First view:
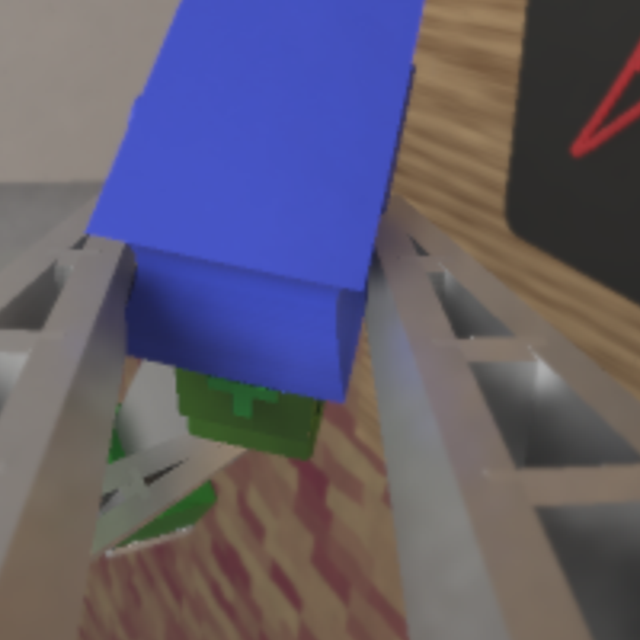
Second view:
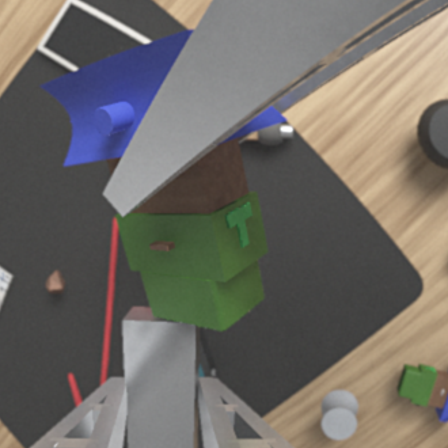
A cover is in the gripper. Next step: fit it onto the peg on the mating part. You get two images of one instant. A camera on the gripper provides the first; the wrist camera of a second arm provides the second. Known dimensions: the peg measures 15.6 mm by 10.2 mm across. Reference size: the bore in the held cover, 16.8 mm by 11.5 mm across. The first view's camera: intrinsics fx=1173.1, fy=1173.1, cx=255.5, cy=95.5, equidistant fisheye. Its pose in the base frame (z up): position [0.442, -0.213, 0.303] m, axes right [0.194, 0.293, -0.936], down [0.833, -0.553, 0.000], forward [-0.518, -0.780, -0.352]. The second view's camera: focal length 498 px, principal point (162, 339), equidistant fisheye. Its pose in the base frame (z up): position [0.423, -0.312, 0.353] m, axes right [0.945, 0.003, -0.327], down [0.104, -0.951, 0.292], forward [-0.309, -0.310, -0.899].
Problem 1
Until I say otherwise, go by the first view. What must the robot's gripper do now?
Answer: Tilt the cover's tail end 13.9° right and 7.5° down in the image, pivoting on its leading end. Roll it 35.8° counterclockwise, as seen from its tail end. Shift the cover 1.8 mm left and 10.1 mm up in the image. Then push it straight on.
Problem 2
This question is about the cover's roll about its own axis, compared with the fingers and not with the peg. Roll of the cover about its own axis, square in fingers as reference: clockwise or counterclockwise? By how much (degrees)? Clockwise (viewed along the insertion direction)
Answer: Clockwise, 12.9°
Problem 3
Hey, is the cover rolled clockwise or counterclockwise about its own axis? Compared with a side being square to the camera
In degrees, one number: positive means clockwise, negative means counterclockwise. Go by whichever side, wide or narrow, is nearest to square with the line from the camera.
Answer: 10.9
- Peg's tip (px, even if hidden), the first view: (248, 306)
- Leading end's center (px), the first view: (268, 375)
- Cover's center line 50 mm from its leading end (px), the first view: (281, 93)
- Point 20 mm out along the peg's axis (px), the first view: (294, 234)
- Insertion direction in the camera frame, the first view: [-0.26, 0.55, 0.79]
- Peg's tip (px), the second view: (162, 314)
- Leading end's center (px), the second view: (207, 307)
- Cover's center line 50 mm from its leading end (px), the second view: (148, 68)
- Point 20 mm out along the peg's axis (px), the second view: (161, 223)
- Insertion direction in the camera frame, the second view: [0.01, 0.94, 0.35]
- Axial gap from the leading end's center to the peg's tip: 2.6 mm
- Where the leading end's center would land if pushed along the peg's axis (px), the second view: (207, 319)
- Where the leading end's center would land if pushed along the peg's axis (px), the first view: (262, 383)
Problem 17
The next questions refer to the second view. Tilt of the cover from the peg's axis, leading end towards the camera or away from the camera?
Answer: Away
